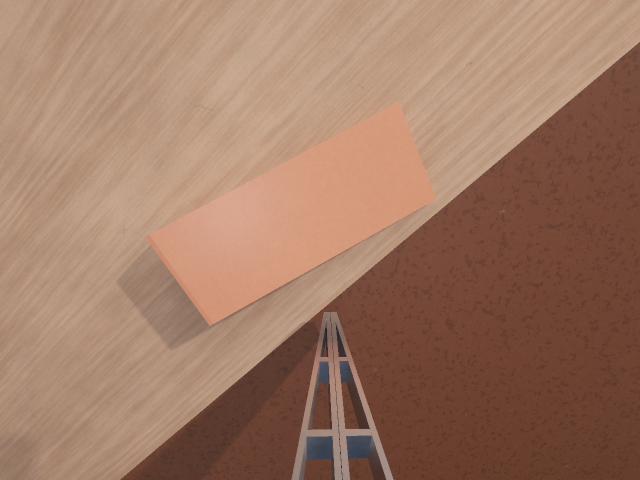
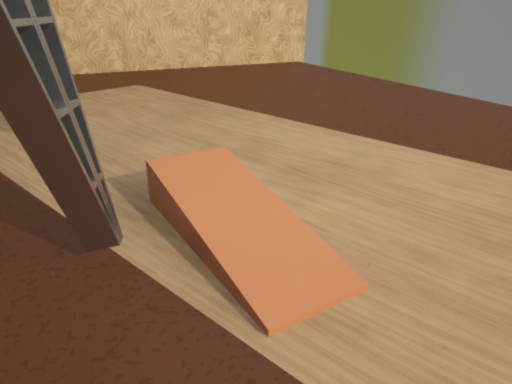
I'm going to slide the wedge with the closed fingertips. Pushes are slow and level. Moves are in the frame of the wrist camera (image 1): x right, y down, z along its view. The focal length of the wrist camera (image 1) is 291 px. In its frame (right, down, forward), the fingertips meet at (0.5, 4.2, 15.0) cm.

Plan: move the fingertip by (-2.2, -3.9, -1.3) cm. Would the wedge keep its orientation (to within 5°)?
Yes

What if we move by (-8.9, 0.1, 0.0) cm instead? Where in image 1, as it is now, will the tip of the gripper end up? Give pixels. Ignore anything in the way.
(157, 324)
